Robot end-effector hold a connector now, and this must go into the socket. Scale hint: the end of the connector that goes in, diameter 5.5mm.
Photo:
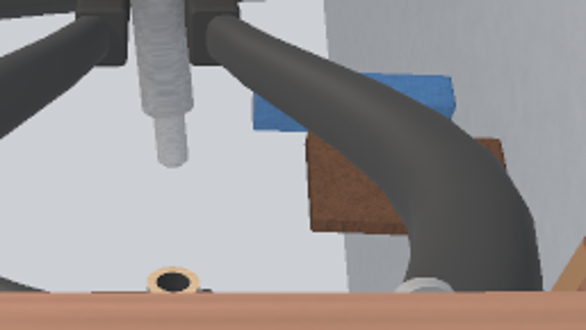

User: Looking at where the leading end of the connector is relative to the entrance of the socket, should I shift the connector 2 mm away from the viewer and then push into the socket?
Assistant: No. That move goes the wrong way. Tilt the connector's rear end 5° to the right, pivoting on its tip. Shift the connector 2 mm toward the viewer. Then guide it straight in.
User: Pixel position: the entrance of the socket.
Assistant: x=173, y=282
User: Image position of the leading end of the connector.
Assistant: x=173, y=162
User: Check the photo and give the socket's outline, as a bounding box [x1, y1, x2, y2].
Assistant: [156, 272, 190, 292]
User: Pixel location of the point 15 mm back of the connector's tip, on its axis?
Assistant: x=165, y=85
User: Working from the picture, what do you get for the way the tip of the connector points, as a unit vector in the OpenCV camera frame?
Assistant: [0.10, 0.94, 0.31]
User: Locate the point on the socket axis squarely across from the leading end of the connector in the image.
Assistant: x=173, y=166
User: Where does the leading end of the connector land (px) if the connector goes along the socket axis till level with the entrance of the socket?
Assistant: x=173, y=277
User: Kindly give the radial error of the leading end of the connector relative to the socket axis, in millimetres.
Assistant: 2
